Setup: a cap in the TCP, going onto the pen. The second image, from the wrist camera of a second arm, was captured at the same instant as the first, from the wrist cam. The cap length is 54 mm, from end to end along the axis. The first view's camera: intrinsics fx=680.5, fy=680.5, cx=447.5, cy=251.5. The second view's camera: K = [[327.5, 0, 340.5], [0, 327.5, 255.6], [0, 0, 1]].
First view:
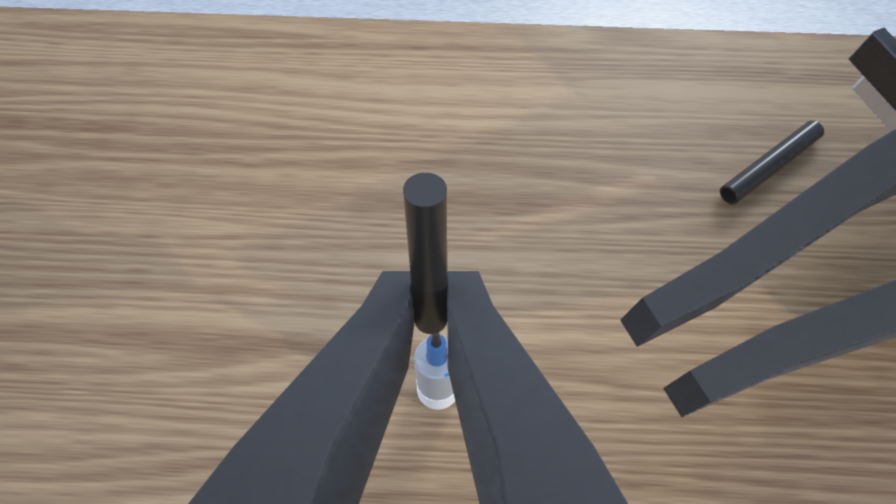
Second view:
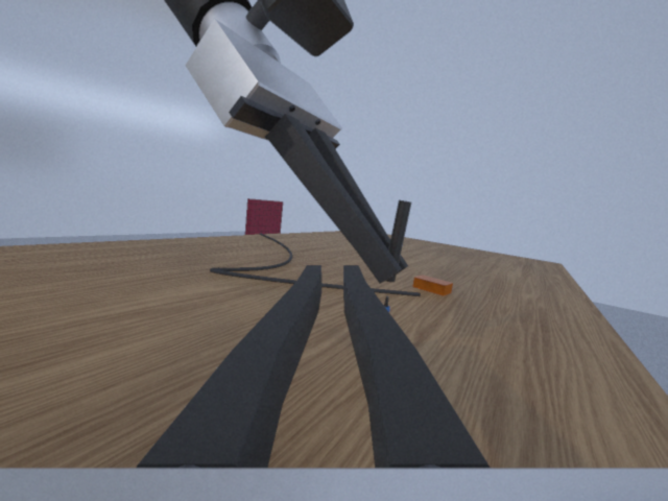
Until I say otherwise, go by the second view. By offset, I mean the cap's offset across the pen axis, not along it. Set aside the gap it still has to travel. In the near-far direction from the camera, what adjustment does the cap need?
Move it nearer the camera.
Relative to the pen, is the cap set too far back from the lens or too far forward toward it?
Too far back from the lens, 1 mm.
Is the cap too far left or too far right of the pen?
left
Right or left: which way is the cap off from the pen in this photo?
It's off to the left.
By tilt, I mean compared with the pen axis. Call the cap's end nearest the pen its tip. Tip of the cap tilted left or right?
Left
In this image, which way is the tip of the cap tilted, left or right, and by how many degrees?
Left, 3 degrees
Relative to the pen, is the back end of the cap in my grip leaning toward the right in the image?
Yes
